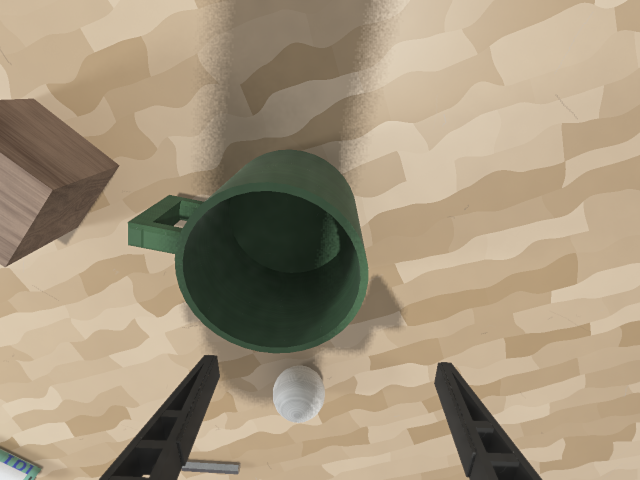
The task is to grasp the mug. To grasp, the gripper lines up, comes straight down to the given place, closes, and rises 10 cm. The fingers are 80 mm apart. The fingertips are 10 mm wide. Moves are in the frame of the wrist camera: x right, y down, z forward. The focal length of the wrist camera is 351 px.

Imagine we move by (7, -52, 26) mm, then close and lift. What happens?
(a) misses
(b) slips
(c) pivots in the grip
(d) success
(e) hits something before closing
d
